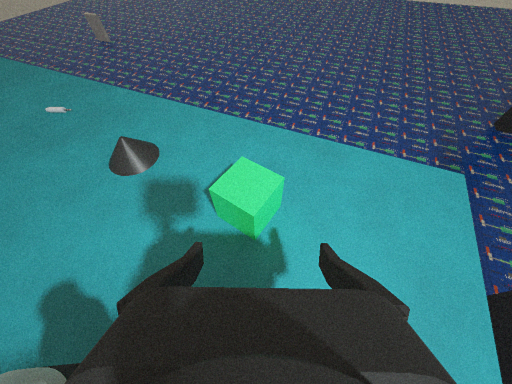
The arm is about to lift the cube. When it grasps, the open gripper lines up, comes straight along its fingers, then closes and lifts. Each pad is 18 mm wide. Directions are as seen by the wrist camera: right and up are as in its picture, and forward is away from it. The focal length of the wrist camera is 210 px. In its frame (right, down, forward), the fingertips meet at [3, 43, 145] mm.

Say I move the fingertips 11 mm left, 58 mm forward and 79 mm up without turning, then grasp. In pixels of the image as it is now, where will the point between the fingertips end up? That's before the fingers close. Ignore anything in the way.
[248, 154]

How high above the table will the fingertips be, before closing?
79 mm

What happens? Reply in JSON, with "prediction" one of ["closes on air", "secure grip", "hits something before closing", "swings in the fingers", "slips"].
{"prediction": "closes on air"}
